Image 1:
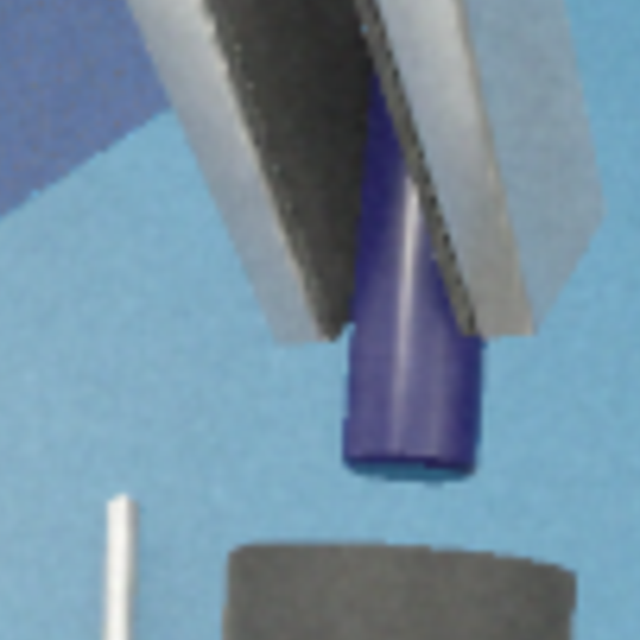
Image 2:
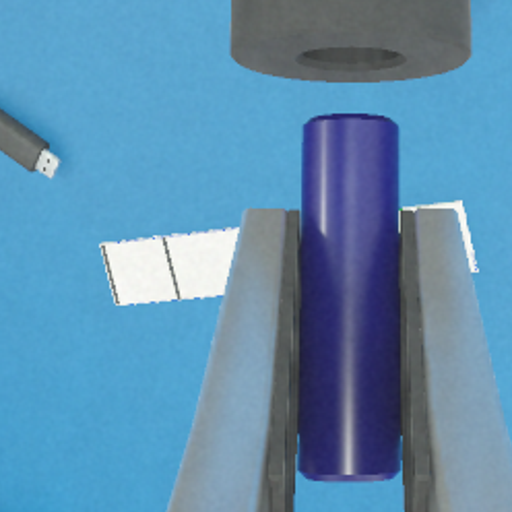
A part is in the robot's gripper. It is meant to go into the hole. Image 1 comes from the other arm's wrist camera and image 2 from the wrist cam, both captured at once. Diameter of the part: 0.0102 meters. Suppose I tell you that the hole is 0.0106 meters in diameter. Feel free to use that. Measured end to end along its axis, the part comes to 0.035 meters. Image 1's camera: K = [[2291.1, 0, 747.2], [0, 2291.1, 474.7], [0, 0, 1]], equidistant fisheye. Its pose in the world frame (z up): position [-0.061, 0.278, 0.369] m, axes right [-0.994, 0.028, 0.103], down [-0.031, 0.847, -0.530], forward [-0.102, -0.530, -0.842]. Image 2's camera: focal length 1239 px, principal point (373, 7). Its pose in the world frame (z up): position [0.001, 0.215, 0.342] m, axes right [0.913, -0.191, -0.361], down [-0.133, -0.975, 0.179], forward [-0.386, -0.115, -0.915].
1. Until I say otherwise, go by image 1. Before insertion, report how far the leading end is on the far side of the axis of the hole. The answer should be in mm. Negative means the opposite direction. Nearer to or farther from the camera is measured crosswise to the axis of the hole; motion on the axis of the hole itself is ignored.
0.1

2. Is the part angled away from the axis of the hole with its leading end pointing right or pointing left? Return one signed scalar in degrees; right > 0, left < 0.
0

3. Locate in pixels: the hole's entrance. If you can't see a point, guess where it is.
(402, 562)

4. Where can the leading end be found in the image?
(408, 474)

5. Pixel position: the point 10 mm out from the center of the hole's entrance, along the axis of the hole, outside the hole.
(411, 427)

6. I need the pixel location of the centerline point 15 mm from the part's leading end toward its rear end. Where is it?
(423, 275)

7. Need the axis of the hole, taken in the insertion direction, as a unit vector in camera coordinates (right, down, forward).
[-0.05, 0.99, -0.14]

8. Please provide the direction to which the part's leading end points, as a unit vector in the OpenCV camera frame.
[-0.05, 0.99, -0.15]

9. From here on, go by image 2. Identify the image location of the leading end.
(350, 120)

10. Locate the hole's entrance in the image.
(350, 59)

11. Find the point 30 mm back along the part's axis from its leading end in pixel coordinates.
(349, 419)

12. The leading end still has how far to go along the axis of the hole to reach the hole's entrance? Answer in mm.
6.5 mm

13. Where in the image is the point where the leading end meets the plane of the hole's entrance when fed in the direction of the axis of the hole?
(351, 59)

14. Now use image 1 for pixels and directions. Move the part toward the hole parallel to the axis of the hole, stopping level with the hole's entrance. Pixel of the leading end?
(403, 562)

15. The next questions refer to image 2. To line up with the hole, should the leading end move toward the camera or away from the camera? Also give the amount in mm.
toward, 0.2 mm
